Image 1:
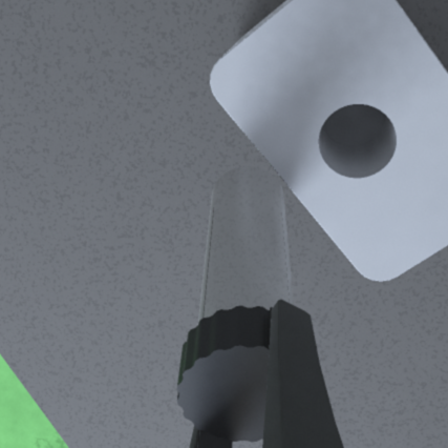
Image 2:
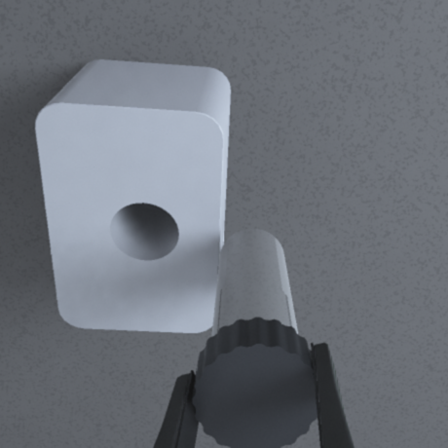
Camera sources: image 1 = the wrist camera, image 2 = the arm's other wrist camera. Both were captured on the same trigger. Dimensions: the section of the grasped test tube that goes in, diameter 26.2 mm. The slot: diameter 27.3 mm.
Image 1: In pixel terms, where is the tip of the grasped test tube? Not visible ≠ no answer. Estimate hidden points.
[247, 196]

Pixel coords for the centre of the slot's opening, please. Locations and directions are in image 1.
[357, 141]

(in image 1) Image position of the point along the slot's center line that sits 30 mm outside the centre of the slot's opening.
[362, 170]

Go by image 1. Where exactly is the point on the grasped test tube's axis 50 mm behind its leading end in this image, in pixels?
[247, 286]

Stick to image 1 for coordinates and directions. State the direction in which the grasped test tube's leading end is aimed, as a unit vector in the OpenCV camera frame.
[-0.03, -0.48, 0.87]

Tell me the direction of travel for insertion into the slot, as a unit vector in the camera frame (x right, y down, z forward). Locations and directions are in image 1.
[0.09, -0.33, 0.94]

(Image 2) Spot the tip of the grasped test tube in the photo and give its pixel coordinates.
[252, 257]

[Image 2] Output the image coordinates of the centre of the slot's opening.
[144, 232]

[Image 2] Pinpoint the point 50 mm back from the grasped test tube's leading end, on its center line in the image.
[254, 321]

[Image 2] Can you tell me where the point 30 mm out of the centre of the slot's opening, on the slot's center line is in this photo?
[129, 278]

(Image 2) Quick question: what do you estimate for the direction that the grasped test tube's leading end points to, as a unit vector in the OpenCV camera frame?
[-0.05, -0.28, 0.96]

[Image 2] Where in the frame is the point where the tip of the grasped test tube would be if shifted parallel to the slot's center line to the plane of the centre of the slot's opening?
[252, 254]

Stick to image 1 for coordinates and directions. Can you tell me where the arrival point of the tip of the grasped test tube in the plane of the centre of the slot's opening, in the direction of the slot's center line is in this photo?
[248, 193]

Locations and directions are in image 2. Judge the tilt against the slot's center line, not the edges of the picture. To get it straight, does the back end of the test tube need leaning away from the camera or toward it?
Away from the camera

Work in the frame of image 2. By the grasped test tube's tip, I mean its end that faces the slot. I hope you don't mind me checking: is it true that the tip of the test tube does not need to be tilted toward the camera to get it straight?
No

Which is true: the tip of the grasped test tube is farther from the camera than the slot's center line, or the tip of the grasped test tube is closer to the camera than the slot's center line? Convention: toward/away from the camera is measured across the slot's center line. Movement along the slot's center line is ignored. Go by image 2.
farther

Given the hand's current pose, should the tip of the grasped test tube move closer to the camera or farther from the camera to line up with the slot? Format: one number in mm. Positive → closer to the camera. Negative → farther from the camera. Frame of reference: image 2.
2.8

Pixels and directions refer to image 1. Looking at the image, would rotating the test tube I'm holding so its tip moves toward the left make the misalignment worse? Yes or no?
Yes

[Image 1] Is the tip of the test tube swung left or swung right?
It's swung left.
